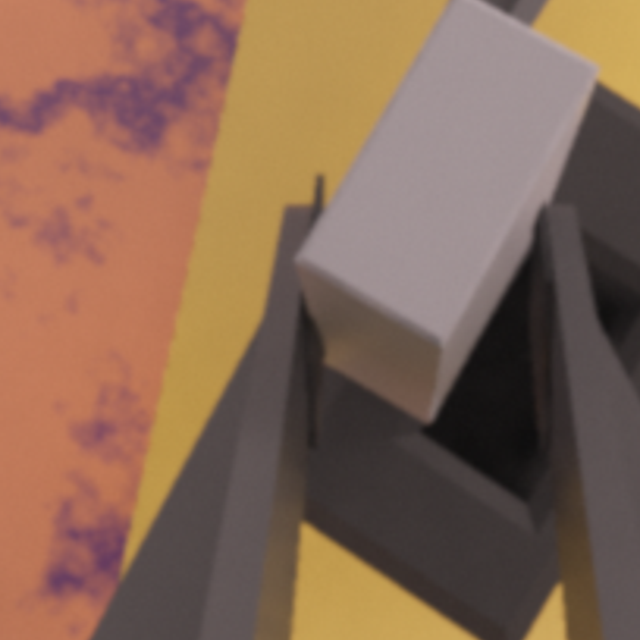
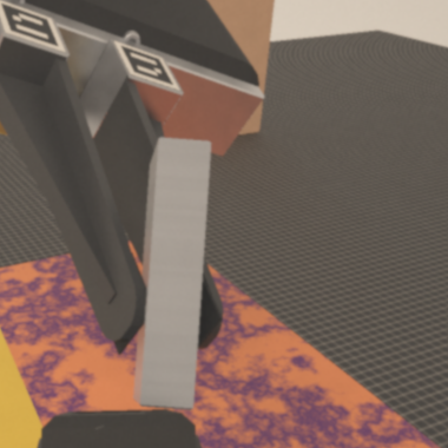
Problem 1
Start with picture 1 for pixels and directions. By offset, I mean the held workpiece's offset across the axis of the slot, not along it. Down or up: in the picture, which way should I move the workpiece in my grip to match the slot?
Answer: down
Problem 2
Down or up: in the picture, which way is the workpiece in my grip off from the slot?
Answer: up
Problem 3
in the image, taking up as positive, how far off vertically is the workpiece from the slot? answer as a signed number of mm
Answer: +6 mm
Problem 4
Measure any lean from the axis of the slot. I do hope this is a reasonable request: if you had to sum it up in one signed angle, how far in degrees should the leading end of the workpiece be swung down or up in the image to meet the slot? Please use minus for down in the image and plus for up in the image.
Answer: +6°
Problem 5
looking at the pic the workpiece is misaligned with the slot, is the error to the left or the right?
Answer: to the left
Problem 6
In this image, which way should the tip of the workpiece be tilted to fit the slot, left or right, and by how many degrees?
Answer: Left, 3 degrees
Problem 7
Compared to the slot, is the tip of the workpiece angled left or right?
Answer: Right.
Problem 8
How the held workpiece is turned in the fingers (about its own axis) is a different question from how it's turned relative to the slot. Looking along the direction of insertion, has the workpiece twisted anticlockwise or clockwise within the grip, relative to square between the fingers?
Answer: clockwise
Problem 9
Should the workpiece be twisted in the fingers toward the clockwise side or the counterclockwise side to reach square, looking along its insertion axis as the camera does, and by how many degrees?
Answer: the counterclockwise side, 30 degrees
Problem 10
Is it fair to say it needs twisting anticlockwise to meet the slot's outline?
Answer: No
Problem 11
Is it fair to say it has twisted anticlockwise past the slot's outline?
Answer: Yes
